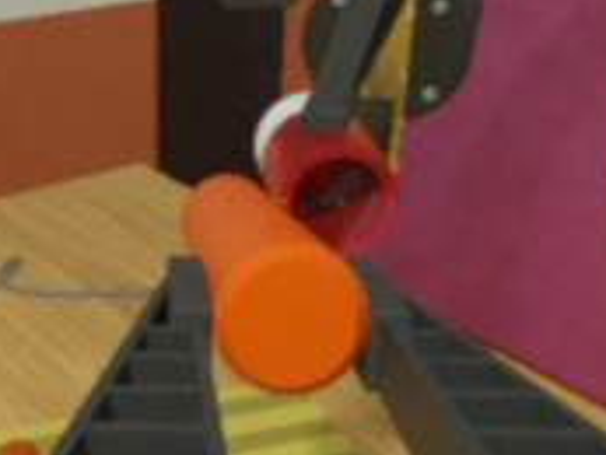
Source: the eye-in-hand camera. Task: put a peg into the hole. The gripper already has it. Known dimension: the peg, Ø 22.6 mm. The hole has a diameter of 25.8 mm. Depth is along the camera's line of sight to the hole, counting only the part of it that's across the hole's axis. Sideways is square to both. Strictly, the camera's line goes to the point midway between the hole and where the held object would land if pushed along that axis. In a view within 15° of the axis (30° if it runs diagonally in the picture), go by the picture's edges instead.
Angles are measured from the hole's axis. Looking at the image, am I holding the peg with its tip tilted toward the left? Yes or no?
Yes
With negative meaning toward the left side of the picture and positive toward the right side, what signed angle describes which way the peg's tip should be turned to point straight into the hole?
+5°
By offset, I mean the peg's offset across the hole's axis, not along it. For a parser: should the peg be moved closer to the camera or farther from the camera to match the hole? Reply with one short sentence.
It should be moved farther from the camera.
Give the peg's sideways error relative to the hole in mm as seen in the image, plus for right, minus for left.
-28.5 mm
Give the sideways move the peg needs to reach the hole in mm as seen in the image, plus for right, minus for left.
+28.5 mm
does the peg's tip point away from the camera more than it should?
yes
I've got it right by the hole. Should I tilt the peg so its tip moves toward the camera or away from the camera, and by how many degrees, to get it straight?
Tip toward the camera, 12°
